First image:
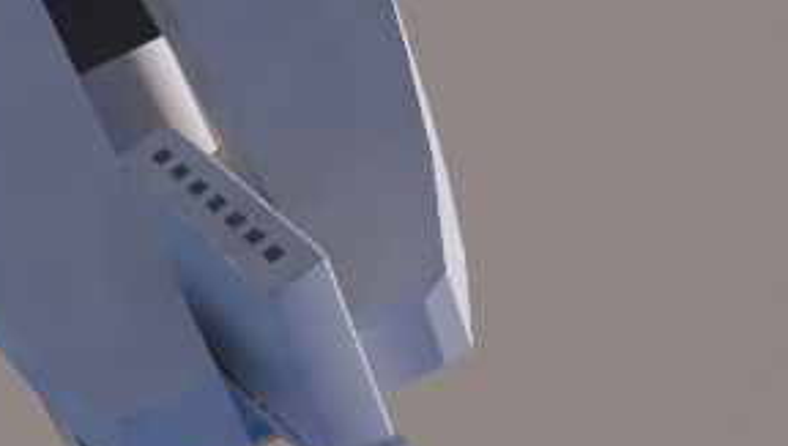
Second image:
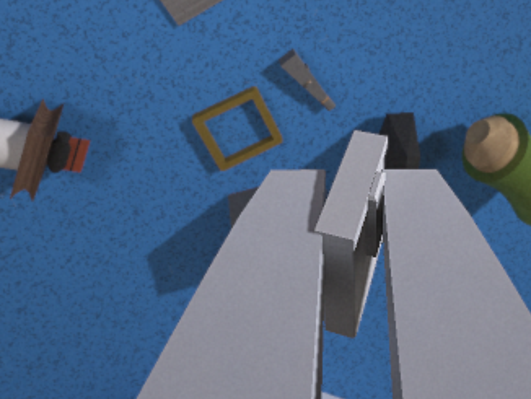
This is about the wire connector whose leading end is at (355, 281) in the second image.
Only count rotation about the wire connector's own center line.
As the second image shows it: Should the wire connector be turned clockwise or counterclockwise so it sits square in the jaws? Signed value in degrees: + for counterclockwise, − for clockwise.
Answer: 16
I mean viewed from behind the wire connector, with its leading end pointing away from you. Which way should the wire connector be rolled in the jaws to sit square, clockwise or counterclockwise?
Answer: Counterclockwise
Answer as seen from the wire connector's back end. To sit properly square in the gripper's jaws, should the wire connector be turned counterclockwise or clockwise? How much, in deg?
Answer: Counterclockwise, 16 degrees
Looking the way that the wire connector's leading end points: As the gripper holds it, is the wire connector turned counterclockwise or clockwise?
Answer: Clockwise
